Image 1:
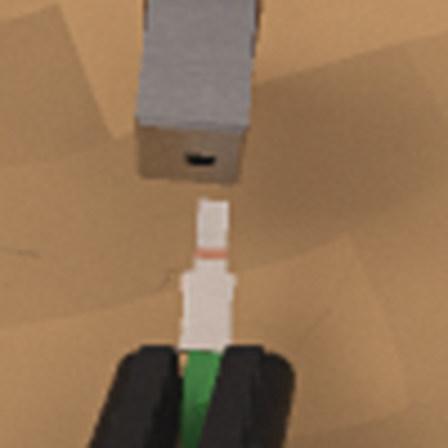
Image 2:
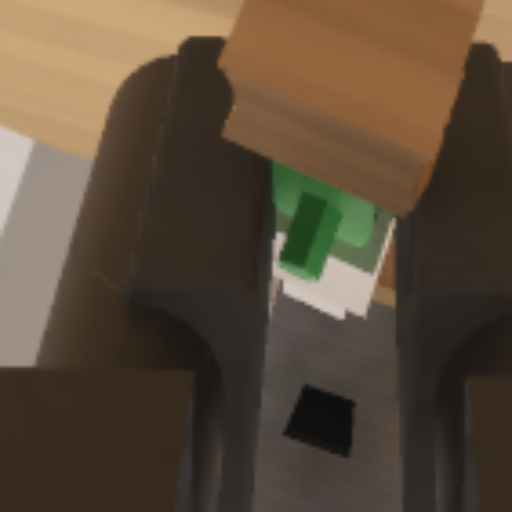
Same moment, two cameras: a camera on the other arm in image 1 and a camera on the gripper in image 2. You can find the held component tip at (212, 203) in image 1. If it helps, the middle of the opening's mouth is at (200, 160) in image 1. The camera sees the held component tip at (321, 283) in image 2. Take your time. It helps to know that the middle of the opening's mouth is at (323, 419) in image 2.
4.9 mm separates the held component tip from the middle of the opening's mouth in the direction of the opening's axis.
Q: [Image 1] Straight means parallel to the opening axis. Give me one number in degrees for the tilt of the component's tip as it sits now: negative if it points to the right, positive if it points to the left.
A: +1.5°

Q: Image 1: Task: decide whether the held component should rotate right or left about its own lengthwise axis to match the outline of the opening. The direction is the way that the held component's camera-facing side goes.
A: left

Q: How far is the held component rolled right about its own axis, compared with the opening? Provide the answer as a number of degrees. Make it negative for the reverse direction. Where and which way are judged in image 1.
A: 5.5

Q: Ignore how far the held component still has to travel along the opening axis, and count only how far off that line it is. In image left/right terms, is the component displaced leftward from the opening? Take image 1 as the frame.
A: No

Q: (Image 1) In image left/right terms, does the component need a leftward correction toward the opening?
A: Yes

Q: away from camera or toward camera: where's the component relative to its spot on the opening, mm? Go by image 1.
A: away from camera, 11.2 mm

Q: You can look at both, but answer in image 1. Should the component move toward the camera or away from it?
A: toward

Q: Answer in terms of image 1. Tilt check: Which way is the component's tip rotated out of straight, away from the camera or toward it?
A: The tip is rotated 9.9° toward the camera.

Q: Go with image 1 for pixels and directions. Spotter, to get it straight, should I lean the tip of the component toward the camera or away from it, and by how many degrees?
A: Away from the camera, 9.9°
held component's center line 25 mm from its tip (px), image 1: (206, 312)
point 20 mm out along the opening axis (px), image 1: (193, 244)
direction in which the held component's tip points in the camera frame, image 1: [0.07, -0.97, 0.23]
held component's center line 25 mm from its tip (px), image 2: (328, 223)
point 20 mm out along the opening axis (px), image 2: (324, 430)
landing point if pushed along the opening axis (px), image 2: (320, 284)
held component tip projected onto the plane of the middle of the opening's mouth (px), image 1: (214, 183)
